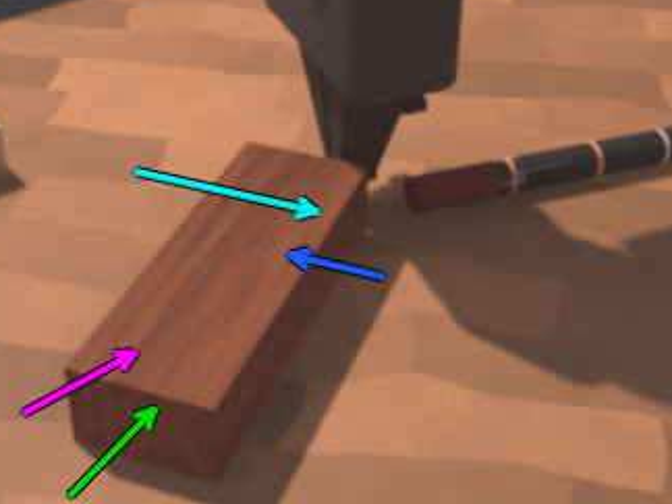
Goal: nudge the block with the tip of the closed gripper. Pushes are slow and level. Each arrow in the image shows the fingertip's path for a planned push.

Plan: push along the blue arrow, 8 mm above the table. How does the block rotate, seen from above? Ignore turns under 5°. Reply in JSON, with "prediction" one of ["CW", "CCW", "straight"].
{"prediction": "CCW"}
